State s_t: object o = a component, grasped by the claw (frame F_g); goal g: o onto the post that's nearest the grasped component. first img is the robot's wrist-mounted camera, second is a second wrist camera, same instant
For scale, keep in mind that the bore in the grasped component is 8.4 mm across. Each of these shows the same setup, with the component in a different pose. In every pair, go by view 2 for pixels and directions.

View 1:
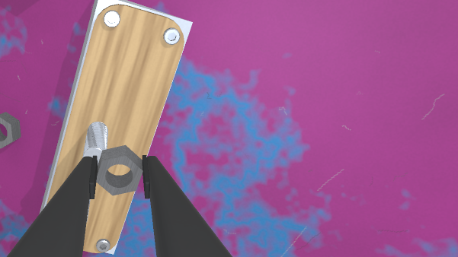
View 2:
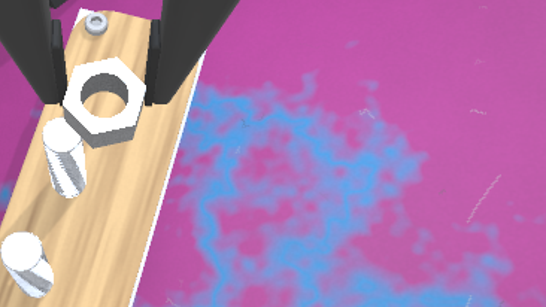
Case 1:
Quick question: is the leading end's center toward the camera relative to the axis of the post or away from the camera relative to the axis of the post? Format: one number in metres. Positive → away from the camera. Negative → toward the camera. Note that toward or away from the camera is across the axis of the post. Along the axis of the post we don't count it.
+0.0003
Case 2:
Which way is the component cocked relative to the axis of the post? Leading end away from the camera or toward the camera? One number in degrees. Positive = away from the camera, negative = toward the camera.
+5
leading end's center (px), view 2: x=104, y=112

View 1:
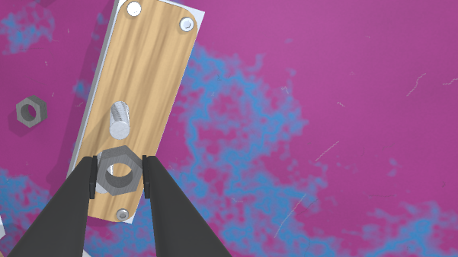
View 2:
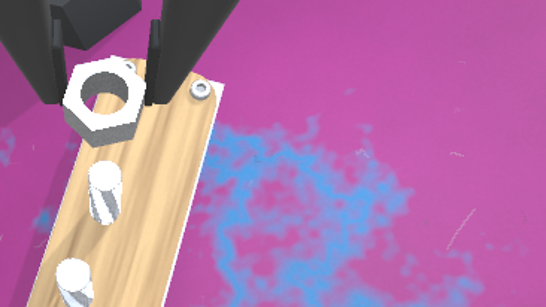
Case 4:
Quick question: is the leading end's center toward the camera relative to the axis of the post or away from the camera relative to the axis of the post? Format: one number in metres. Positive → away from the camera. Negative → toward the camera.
0.0000
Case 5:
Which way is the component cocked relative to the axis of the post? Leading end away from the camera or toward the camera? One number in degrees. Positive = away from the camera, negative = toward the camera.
0
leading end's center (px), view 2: x=104, y=113
